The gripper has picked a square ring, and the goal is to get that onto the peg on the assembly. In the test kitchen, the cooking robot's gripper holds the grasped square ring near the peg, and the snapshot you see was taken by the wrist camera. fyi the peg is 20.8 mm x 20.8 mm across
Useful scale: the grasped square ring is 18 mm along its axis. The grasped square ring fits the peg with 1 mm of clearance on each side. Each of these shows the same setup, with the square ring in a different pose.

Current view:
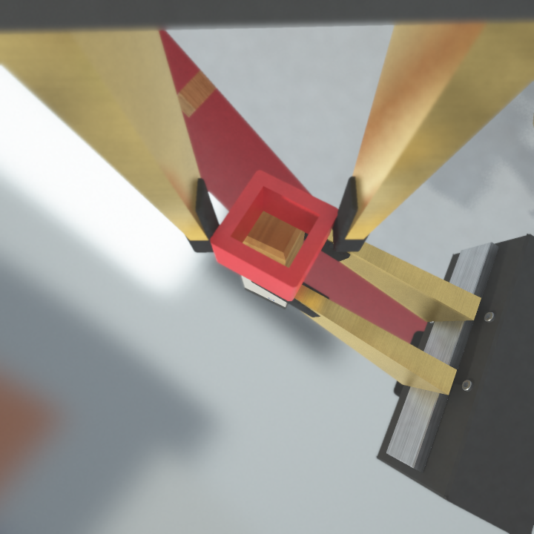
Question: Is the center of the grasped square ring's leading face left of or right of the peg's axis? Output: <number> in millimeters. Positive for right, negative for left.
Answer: 0
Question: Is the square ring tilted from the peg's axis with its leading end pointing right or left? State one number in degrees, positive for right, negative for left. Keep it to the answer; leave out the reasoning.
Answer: -2
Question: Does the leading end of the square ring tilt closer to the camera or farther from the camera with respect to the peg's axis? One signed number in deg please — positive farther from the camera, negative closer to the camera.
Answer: -1
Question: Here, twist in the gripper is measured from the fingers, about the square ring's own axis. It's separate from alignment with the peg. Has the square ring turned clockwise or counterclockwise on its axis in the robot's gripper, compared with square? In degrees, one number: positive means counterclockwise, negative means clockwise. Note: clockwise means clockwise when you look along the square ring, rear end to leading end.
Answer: -29
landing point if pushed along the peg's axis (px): [274, 251]

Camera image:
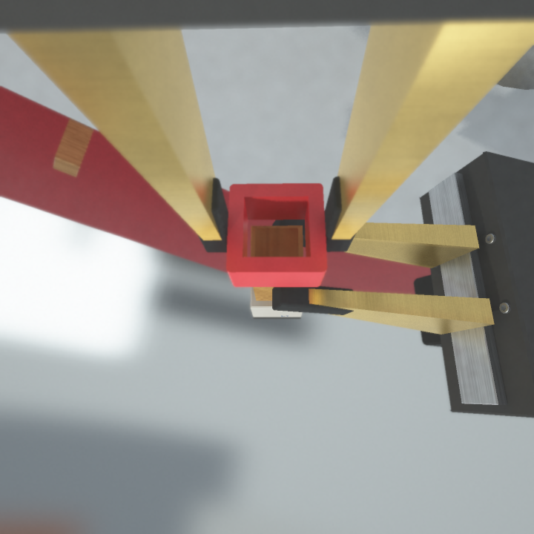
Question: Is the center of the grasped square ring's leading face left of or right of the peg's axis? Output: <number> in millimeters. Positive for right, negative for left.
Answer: 0
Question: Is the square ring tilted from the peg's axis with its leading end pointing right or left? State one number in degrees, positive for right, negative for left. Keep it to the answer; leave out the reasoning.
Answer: 0
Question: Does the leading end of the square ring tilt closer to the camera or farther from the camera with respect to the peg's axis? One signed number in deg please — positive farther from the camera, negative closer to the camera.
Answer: 0
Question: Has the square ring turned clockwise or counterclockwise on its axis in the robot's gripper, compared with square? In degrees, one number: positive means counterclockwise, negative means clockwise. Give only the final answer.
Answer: 0
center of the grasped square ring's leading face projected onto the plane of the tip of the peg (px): [276, 246]

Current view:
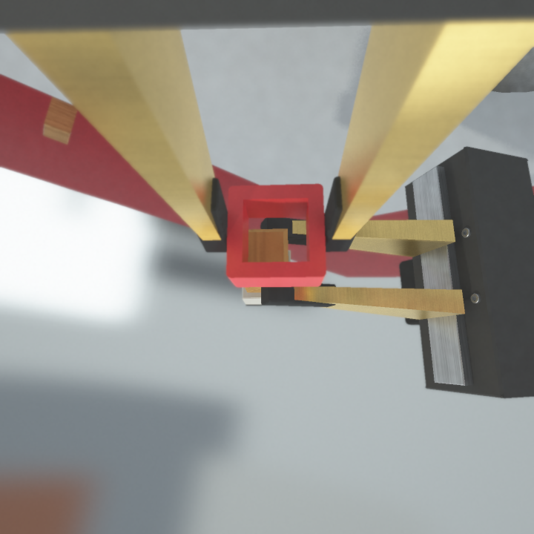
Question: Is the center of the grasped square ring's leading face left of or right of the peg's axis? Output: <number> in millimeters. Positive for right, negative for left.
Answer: 6
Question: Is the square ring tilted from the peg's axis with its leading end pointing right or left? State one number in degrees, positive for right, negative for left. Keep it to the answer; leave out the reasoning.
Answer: 2
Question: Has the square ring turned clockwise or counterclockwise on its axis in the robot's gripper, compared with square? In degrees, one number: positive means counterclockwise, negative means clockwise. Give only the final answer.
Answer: 0
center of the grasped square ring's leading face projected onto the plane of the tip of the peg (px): [277, 252]

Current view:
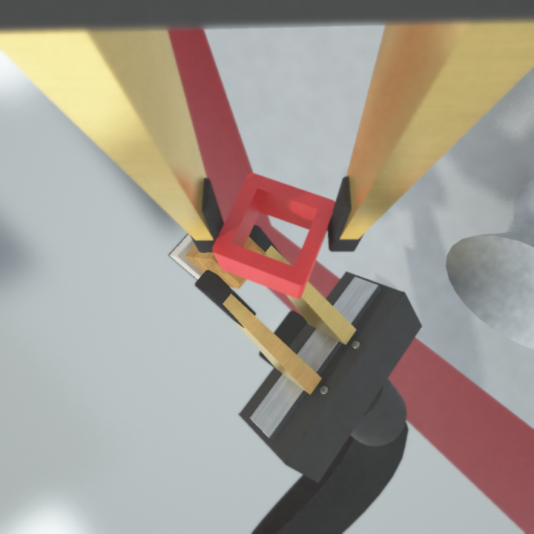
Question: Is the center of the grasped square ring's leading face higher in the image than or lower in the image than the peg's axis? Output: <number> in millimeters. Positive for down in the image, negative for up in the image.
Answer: -5
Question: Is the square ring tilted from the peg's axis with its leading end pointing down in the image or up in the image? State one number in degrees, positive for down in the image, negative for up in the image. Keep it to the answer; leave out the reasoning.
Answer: 21
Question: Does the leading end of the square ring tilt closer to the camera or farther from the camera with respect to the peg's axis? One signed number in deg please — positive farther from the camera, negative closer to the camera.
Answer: 26
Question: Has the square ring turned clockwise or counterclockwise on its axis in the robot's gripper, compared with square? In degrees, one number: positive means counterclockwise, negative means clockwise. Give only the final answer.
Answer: -22
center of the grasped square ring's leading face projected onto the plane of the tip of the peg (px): [255, 246]

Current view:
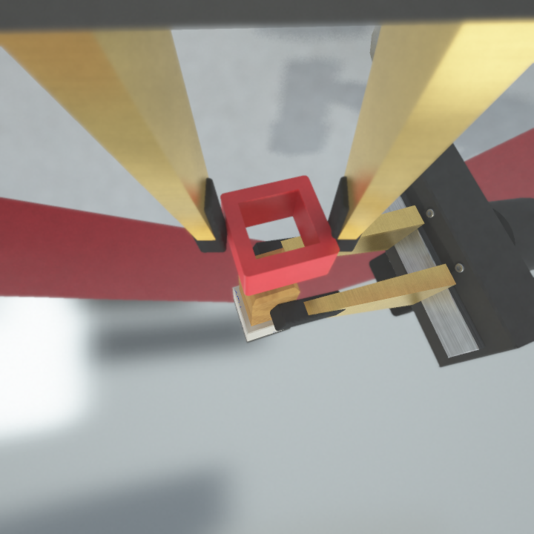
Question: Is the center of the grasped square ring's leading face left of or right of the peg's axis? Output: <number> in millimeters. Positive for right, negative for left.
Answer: 0
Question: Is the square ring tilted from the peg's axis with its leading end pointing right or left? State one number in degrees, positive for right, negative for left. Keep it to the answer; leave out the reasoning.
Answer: 1
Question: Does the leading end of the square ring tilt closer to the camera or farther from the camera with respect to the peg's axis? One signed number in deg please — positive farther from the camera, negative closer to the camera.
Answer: -4
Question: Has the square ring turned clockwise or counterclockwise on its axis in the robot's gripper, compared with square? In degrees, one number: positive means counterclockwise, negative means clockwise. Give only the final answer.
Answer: 18
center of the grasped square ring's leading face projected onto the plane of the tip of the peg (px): [272, 258]

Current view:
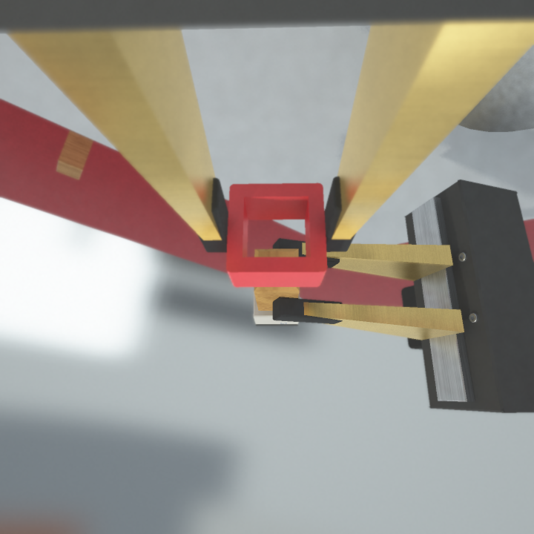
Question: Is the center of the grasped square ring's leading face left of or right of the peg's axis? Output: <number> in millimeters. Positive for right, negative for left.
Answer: 0
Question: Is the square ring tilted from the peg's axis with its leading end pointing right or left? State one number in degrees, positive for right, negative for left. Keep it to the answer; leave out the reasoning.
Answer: 0
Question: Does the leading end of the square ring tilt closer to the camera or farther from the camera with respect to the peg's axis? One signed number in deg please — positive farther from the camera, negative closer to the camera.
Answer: 0
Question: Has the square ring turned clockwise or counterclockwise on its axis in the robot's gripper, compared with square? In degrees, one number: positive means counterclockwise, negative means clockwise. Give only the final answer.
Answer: 0
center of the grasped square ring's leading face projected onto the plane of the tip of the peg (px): [276, 268]

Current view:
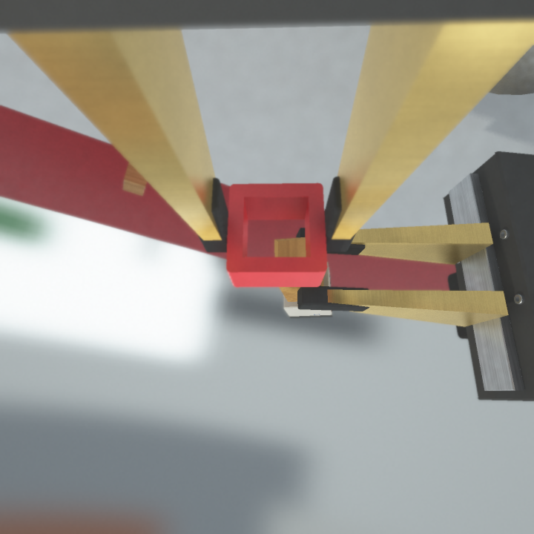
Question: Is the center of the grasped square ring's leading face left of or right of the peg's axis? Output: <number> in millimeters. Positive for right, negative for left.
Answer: -6
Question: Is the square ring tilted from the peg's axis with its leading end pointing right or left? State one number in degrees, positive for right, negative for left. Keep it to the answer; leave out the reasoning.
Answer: -9
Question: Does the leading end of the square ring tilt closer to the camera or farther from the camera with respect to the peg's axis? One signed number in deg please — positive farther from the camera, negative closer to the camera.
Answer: 4
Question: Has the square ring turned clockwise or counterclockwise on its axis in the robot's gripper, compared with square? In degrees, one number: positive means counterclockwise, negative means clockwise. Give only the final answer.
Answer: 0
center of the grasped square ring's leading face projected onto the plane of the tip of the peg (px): [287, 269]

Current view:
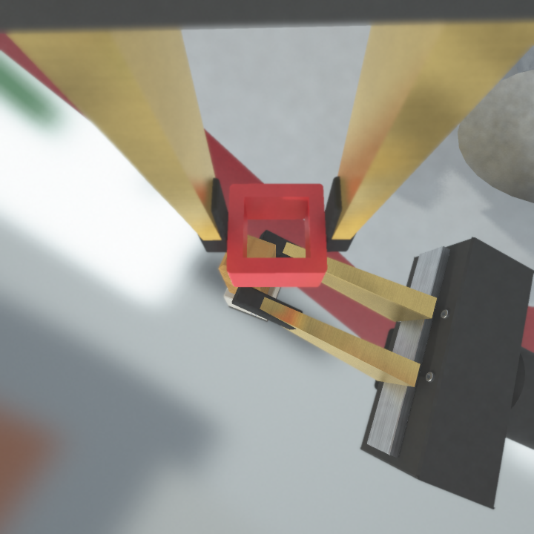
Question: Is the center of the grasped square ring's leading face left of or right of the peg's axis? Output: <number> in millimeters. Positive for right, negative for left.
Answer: 13
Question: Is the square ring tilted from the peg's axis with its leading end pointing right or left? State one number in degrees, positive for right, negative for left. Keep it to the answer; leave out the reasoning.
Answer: 0
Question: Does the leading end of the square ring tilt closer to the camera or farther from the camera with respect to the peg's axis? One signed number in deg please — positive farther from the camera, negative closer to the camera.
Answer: 1
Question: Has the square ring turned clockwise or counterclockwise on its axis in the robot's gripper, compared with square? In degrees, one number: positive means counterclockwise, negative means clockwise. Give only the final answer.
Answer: 0
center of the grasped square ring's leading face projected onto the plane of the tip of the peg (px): [276, 268]
